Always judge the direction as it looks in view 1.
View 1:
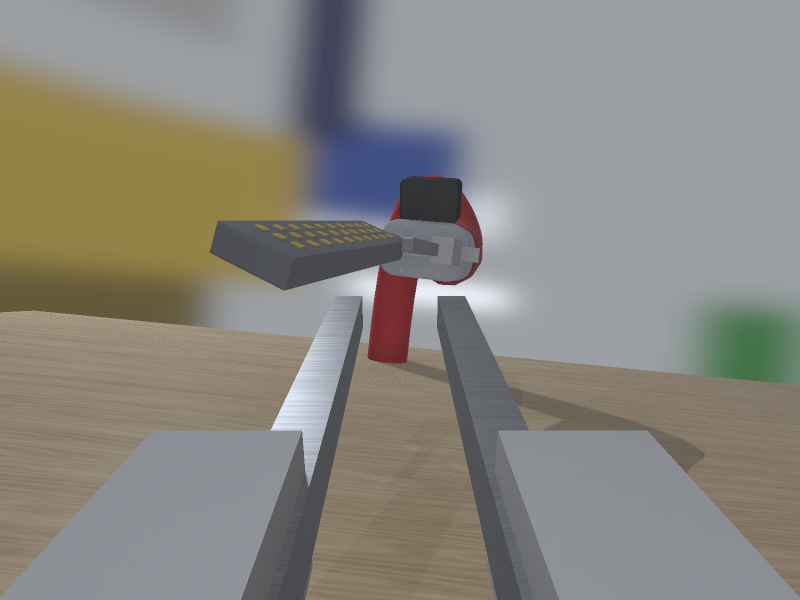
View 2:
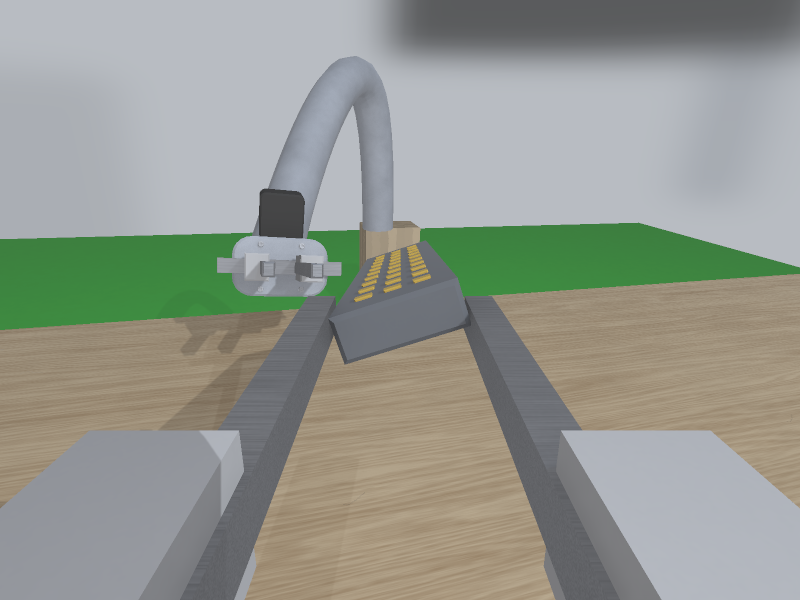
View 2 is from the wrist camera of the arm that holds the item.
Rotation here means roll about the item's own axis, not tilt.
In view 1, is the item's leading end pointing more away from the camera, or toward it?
toward

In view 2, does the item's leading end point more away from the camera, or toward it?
away

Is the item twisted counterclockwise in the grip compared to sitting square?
no
